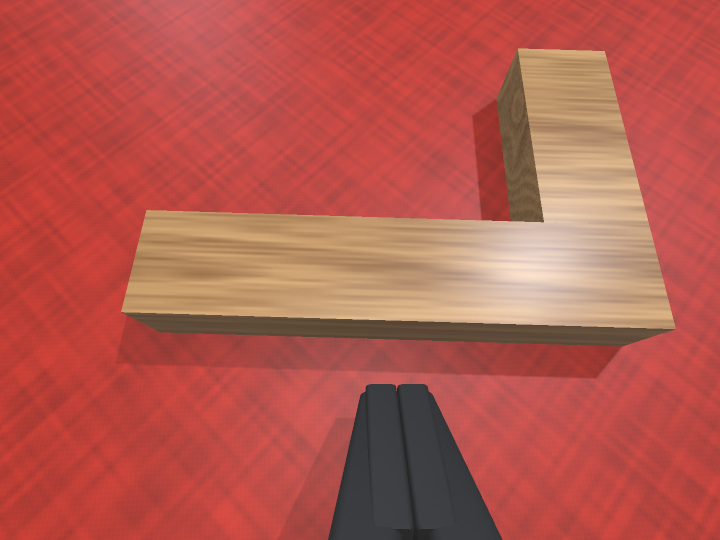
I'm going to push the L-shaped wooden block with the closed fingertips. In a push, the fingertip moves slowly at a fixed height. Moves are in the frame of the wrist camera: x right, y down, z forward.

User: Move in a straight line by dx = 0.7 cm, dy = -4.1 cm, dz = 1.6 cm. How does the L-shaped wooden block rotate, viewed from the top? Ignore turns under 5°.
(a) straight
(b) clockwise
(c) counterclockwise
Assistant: b

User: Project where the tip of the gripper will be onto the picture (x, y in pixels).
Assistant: (417, 232)
